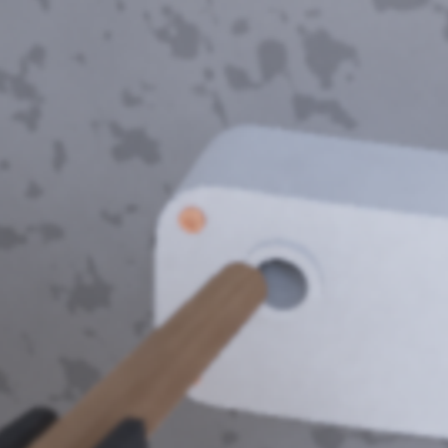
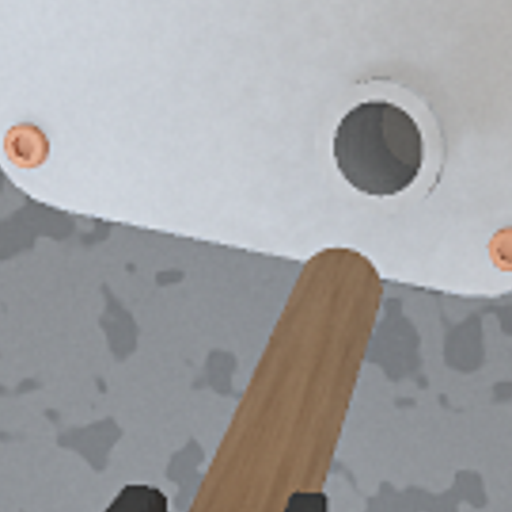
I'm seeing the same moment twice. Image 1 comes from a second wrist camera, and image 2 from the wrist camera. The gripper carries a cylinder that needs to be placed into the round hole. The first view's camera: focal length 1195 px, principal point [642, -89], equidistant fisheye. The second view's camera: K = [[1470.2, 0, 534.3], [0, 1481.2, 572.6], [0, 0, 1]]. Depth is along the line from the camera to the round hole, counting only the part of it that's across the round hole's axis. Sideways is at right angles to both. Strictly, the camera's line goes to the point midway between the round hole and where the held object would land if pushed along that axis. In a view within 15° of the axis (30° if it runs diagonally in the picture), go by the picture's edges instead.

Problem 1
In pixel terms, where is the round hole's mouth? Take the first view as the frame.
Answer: [279, 284]
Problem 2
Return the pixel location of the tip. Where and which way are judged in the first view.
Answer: [240, 287]
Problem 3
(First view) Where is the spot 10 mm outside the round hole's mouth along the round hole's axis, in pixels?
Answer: [267, 316]
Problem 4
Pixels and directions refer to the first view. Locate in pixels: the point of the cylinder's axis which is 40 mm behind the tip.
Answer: [120, 413]
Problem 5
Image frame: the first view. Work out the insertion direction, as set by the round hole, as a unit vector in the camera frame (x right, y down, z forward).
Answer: [-0.11, -0.15, 0.98]
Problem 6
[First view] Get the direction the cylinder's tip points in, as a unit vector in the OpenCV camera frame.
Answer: [-0.03, 0.00, 1.00]
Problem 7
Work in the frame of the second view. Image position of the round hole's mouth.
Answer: [378, 149]
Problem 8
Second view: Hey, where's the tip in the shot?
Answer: [340, 288]
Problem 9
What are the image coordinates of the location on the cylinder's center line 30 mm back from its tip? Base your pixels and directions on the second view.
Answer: [281, 441]
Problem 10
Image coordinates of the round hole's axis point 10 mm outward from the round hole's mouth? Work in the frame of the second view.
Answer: [356, 160]
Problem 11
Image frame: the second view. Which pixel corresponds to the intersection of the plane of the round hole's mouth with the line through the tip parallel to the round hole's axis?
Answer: [385, 249]
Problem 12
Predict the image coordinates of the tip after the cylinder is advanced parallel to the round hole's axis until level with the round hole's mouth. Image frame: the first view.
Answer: [268, 225]
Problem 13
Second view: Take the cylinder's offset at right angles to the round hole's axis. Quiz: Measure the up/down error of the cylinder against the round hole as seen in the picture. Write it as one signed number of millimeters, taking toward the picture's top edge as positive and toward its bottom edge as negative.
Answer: -9.2 mm
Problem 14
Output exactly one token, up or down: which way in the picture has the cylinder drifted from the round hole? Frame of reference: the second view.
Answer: down
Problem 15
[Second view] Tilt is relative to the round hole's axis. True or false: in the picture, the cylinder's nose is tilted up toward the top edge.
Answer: True
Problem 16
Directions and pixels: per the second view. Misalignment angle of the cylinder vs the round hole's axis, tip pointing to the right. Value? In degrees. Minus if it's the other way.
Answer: -4.5
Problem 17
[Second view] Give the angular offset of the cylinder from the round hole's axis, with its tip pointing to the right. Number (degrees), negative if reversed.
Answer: -4.5
